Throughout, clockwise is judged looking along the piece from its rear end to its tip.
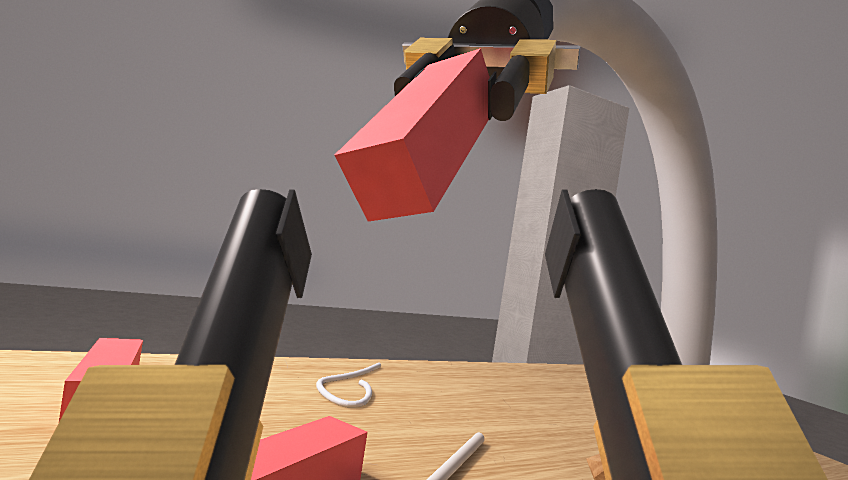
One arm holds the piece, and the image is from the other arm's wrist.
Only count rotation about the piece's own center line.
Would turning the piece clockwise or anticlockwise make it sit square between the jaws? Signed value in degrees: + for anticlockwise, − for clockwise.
+18

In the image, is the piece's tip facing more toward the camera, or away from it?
Toward
